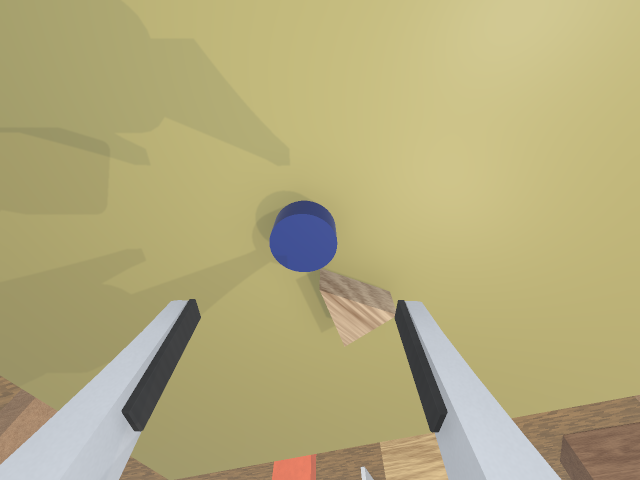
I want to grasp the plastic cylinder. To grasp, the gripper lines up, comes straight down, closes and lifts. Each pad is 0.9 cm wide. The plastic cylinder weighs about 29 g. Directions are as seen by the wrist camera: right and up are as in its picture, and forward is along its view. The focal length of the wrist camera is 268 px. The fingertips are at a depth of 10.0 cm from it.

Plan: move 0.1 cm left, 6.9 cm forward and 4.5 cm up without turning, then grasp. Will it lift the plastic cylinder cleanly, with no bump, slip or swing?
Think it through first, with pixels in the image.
Open fingertips: (246, 208) and (362, 208)
Their height above the table: 1.3 cm
Way in: clear.
The fingers overlap it by 0.8 cm from their tips.
They meet a corner or a slope.
That's too steep for friction to hold.
Answer: No.

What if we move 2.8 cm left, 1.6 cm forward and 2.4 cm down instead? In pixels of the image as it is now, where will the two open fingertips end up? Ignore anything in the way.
(150, 355) and (320, 356)

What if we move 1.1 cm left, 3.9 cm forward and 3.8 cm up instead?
(212, 215) and (353, 215)

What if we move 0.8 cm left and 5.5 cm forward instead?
(228, 283) and (354, 284)
